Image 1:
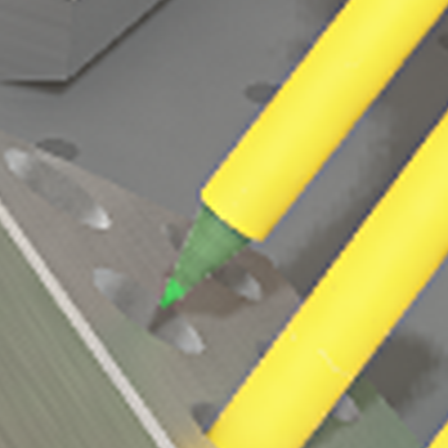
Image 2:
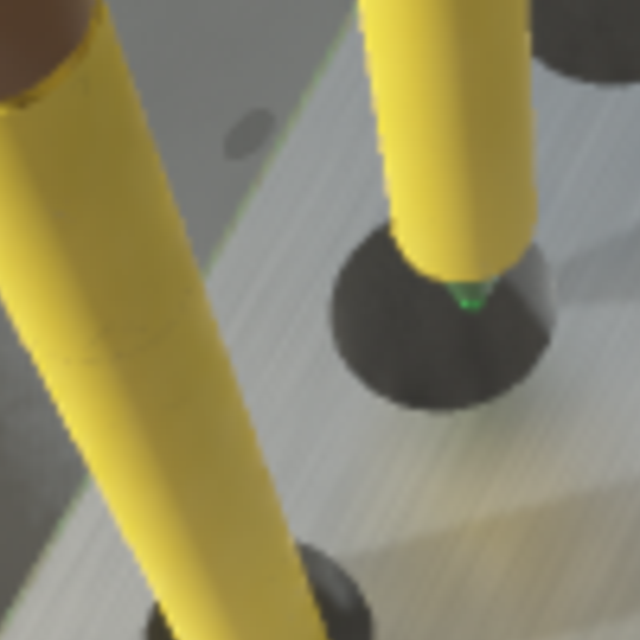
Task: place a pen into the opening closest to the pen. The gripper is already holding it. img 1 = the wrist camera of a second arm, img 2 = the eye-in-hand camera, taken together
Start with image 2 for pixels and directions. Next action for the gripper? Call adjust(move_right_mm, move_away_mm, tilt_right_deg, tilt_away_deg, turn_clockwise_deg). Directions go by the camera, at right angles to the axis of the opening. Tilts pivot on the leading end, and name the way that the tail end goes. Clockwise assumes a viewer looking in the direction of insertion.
adjust(-2.1, 0.6, -1, 1, 0)
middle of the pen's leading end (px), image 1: (162, 305)
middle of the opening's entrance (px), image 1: (147, 309)
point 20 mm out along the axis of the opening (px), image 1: (244, 177)
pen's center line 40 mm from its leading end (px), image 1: (367, 43)
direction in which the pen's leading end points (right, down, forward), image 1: [-0.59, 0.78, 0.21]
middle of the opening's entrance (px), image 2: (443, 307)
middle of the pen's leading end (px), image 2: (473, 303)
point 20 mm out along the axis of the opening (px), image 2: (421, 174)
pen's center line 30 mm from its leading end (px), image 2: (453, 99)
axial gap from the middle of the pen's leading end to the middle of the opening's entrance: 1.1 mm
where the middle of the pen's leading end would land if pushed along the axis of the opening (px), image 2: (474, 310)
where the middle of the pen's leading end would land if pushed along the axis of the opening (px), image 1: (157, 312)
